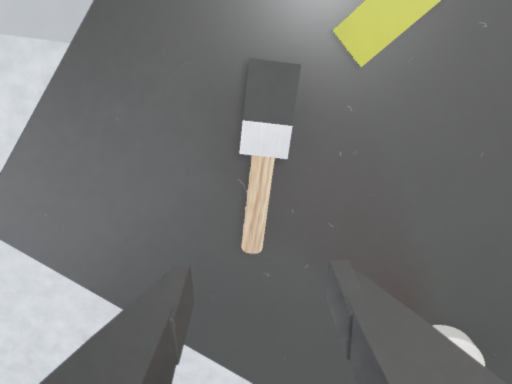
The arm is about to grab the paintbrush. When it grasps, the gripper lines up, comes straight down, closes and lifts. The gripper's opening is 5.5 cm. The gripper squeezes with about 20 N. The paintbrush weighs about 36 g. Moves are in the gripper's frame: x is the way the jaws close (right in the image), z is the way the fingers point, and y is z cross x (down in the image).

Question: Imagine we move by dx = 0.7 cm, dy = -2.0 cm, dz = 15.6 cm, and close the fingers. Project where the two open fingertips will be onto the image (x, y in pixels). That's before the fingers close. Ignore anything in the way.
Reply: (229, 151) and (298, 149)

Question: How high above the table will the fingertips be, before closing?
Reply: 0.7 cm

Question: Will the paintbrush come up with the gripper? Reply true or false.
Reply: true
